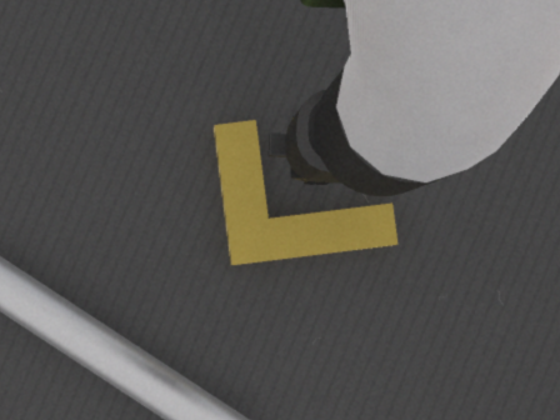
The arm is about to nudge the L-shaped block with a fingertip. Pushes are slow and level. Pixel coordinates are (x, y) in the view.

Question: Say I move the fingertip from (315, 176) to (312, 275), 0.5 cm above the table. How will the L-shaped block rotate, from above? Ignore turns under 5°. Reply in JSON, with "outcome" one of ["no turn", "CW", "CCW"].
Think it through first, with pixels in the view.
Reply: In the view, it goes mostly down.
The center of mass is at (284, 211).
The push's line passes right of the center of mass.
Pushing down, right of the center of mass, turns it clockwise.
Answer: {"outcome": "CW"}
